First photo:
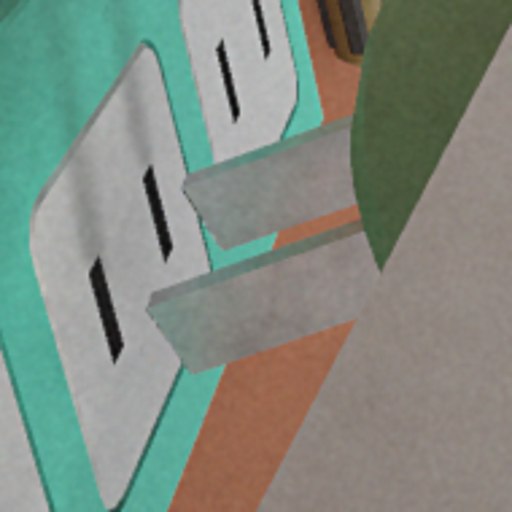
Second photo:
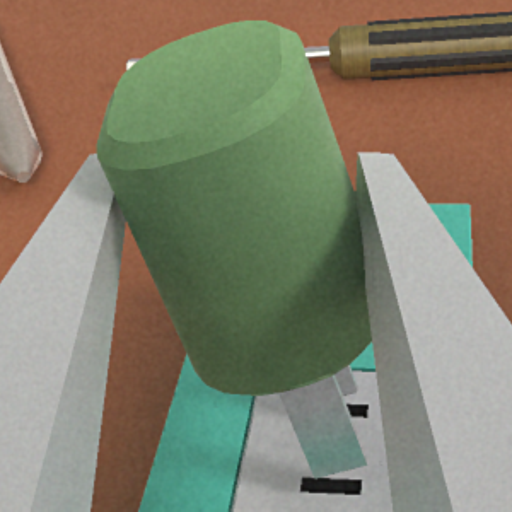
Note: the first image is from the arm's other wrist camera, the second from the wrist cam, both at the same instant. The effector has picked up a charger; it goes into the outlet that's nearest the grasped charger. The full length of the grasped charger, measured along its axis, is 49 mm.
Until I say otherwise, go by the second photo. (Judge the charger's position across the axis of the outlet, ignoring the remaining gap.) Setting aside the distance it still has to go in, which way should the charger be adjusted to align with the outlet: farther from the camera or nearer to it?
Farther

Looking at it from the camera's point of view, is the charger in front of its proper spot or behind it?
front

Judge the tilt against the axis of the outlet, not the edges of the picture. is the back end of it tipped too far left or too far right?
left

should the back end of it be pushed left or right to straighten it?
right

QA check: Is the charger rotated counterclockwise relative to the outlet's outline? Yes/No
Yes

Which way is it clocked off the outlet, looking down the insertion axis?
Counterclockwise

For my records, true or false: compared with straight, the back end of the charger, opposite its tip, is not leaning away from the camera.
False
